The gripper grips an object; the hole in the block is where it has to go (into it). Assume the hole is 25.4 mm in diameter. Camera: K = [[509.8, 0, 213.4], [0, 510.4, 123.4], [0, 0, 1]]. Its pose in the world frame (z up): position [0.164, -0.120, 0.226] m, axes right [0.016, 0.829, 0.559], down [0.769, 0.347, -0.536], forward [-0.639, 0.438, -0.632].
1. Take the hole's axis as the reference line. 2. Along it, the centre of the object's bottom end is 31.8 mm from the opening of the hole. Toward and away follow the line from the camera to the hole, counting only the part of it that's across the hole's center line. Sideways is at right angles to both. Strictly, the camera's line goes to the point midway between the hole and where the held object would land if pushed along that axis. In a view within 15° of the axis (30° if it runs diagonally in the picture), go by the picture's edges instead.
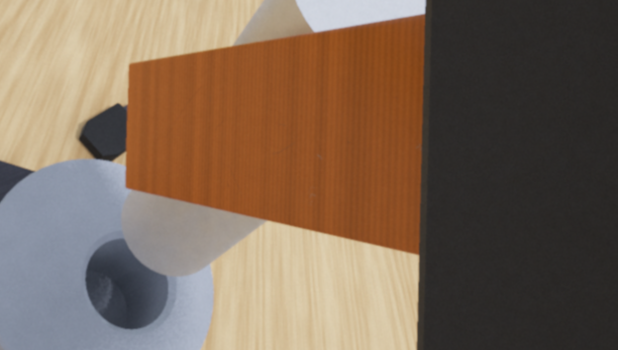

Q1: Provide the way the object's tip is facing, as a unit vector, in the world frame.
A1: [-0.10, 0.17, -0.98]
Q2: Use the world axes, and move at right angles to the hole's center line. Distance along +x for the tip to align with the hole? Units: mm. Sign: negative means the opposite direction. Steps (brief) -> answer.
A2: Move toward the bottom of the picture ≈ 4.7 mm, along [0.69, 0.72, 0.00]
Move to the far side ≈ 3.0 mm, along [-0.72, 0.69, 0.00]
x: 4.7 × 0.69 + 3.0 × -0.72 = 1.1 mm
Answer: +1.1
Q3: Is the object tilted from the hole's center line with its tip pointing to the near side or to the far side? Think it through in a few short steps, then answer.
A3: Tip at (173, 223)
50 mm back along its center line: (283, 108)
If it were straight, that would be at (322, 101)
The difference has a component of 29.7 px to the near side
At about 3.13 px/mm, that's 29.7 / 3.13 = 9.5 mm
Its rear end leans asin(9.5 / 50) = 11° that way, so its tip points to the far side
Answer: Far side
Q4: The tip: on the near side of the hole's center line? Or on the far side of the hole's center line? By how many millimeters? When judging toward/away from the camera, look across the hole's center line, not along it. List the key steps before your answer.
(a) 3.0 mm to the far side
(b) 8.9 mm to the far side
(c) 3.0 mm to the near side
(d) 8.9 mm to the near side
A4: Tip at (173, 223), hole at (131, 279)
Gap along the axis ≈ 31.8 mm
Pushed straight in, it lands at (113, 271)
Its miss has a component of 9.7 px to the near side
Scale that way ≈ 3.23 px/mm
Offset = 9.7 / 3.23 = 3.0 mm
Answer: c
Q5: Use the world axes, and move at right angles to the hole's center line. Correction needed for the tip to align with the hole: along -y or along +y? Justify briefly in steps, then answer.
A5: Move toward the bottom of the picture ≈ 4.7 mm, along [0.69, 0.72, 0.00]
Move to the far side ≈ 3.0 mm, along [-0.72, 0.69, 0.00]
y: 4.7 × 0.72 + 3.0 × 0.69 = 5.5 mm
Answer: +y
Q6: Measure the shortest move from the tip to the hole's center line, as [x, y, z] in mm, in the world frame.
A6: [1.1, 5.5, 0.0]
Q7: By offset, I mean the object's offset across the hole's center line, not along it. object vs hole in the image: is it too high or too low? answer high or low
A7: high
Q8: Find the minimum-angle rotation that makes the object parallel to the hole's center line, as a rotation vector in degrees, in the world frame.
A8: [-10, -6, 0]
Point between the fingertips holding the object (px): (215, 128)
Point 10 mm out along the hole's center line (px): (149, 266)
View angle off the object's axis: 29°
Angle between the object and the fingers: 33°
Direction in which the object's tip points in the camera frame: [-0.41, 0.51, 0.76]
